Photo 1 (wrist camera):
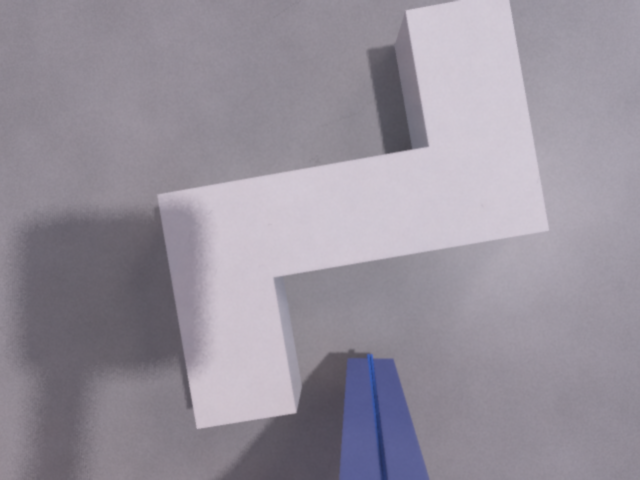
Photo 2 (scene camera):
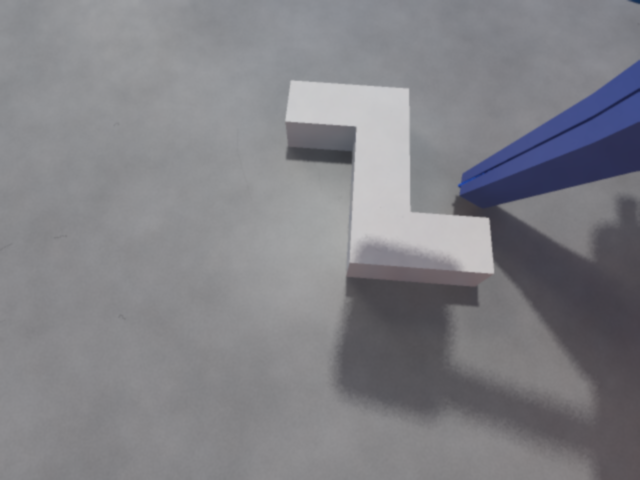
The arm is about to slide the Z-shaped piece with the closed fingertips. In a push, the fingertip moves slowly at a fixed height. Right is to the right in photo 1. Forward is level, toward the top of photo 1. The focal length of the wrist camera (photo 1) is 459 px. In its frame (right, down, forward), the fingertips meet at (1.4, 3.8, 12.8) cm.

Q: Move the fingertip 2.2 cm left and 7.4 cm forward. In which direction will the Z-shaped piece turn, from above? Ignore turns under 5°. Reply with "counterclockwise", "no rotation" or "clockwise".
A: clockwise
